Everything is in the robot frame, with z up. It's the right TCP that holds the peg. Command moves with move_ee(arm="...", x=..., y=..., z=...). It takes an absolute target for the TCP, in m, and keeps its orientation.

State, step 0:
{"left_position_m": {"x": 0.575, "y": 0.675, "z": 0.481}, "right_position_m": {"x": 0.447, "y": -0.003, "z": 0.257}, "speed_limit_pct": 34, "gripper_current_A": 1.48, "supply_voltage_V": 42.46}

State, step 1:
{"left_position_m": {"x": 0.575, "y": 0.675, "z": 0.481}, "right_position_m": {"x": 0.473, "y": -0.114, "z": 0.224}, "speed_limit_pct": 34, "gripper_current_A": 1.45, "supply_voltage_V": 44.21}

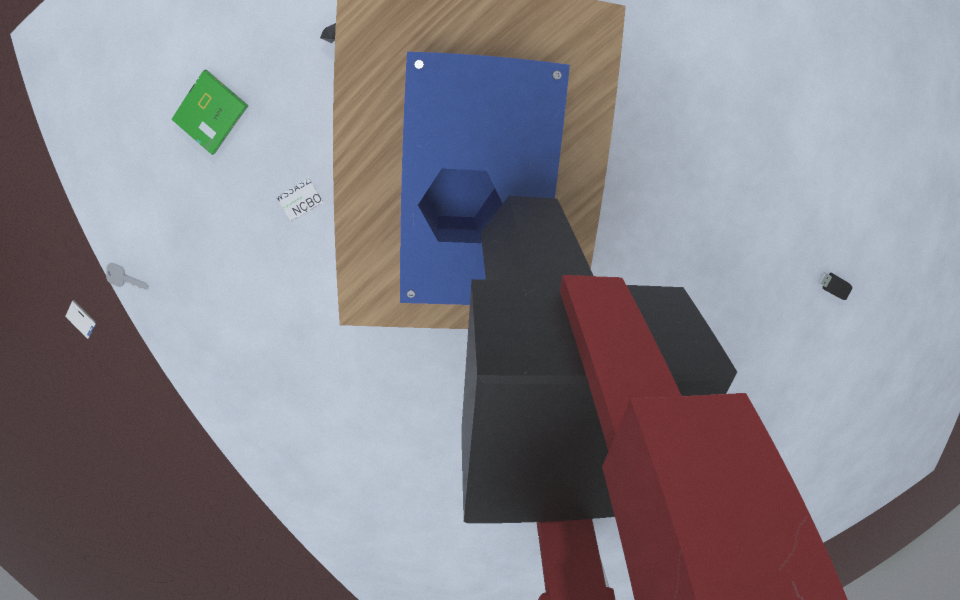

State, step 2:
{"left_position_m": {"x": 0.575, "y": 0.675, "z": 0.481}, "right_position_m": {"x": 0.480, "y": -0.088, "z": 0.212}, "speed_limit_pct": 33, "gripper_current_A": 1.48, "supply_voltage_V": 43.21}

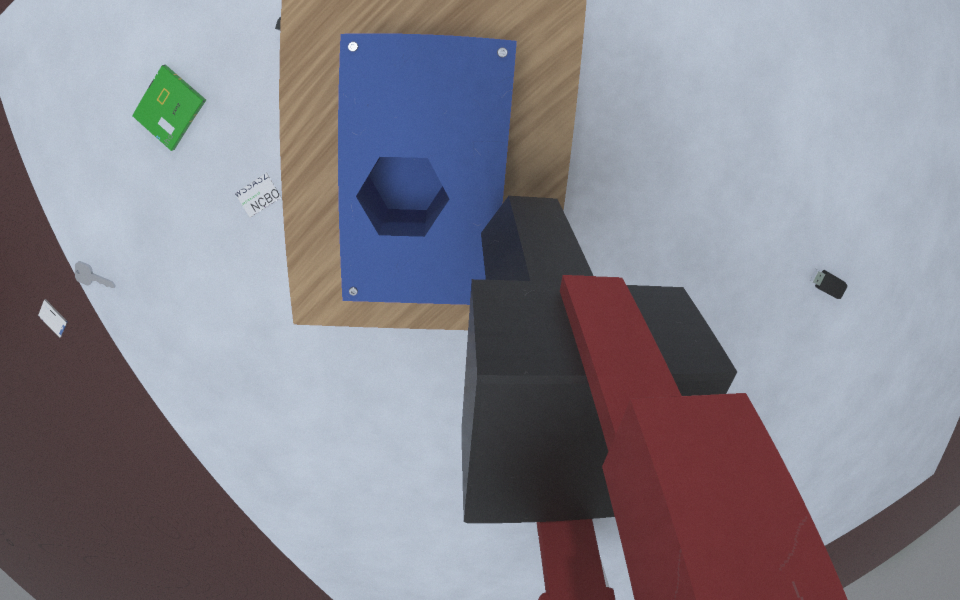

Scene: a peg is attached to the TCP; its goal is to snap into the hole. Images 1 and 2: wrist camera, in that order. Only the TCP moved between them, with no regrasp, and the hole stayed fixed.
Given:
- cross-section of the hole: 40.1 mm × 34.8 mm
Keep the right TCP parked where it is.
move_ee(arm="right", x=0.480, y=-0.088, z=0.212)
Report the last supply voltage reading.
43.21 V
